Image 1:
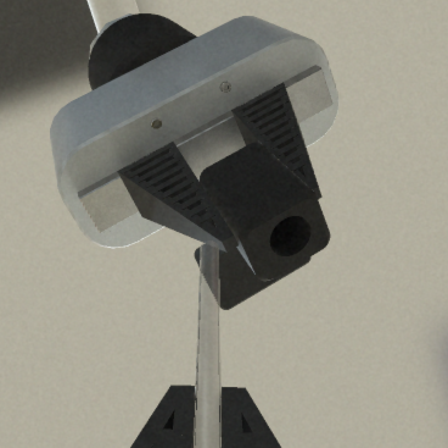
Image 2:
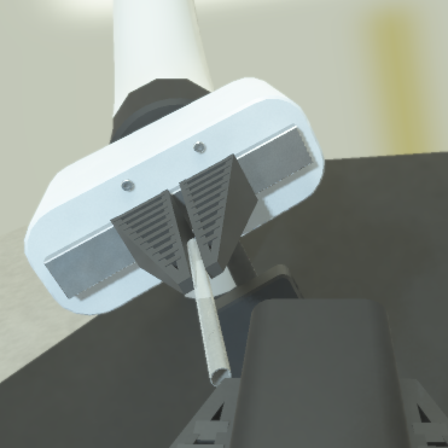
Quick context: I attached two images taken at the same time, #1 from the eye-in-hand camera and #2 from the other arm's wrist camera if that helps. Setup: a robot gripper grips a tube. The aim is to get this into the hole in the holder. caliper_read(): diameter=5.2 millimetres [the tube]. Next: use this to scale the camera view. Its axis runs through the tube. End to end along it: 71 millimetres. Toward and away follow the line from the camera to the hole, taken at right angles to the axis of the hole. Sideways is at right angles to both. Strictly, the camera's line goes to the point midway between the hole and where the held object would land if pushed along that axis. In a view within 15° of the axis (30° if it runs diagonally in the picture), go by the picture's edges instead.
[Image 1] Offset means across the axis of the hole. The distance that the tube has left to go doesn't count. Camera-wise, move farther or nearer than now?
Farther

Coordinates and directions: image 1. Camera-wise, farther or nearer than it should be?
Nearer

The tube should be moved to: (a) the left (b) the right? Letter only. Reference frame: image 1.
b

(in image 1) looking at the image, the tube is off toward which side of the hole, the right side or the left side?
the left side

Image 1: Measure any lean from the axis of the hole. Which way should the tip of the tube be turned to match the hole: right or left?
Left

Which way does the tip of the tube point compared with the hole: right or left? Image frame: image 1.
Right
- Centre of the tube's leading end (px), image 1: (209, 248)
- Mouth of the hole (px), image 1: (290, 236)
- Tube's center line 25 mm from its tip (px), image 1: (208, 312)
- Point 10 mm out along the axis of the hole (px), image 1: (306, 255)
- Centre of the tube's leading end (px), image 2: (220, 377)
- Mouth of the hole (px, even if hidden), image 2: (323, 343)
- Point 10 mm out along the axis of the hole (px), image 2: (322, 310)
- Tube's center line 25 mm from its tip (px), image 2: (208, 317)
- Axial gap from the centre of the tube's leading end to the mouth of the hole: 8.3 mm
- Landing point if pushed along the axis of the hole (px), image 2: (214, 408)
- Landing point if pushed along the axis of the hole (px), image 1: (200, 232)
